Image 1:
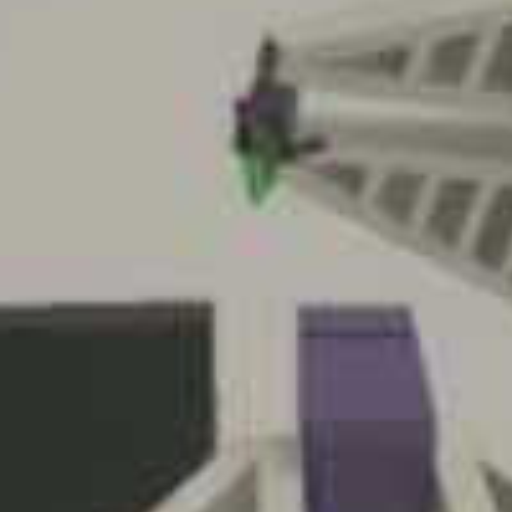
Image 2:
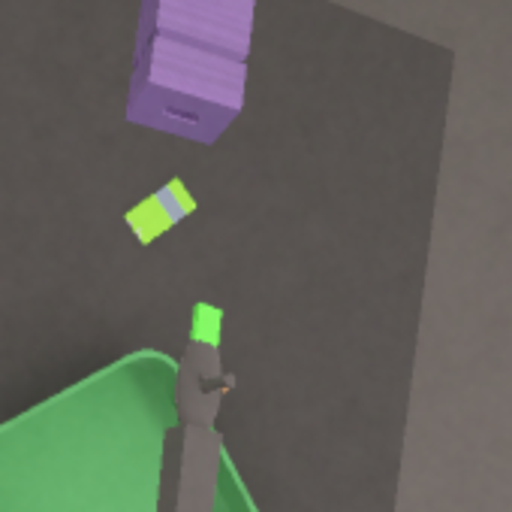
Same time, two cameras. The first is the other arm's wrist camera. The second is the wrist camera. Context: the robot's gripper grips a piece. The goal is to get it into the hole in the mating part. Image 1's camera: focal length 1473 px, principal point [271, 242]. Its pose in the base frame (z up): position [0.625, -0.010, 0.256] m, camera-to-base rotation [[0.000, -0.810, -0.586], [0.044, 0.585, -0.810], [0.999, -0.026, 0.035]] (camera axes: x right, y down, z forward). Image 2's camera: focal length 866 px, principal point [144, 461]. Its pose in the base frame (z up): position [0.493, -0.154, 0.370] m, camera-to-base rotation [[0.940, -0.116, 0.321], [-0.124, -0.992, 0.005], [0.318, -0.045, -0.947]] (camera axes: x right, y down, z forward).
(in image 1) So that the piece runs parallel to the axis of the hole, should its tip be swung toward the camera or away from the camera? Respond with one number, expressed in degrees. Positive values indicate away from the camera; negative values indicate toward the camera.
1
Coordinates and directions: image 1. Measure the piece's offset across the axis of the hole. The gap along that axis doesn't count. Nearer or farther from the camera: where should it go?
farther
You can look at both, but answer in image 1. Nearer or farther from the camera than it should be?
nearer
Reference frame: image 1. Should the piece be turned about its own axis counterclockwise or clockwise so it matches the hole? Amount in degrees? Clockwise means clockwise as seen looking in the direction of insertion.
Unclear from this view: probably between 7° counterclockwise and 37° counterclockwise. I'd look again from closer, or from another side.
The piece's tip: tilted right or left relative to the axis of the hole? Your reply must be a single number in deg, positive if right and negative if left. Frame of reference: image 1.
-3
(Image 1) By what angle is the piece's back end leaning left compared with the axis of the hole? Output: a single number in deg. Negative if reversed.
-3
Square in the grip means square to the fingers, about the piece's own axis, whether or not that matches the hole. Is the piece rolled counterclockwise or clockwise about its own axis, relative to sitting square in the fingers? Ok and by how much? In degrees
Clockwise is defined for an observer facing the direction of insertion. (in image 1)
Can't tell exactly from this view: probably between 46° clockwise and 16° clockwise. A closer look or another angle would help.
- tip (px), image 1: [252, 187]
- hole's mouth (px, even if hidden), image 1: [352, 369]
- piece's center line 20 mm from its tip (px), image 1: [265, 137]
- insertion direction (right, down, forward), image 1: [0.00, 0.34, -0.94]
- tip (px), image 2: [208, 308]
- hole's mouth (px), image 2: [181, 115]
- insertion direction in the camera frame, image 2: [0.13, -0.98, 0.13]
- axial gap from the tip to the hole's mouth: 0.0212 m
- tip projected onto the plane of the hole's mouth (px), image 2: [225, 164]
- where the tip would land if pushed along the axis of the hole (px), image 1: [250, 261]
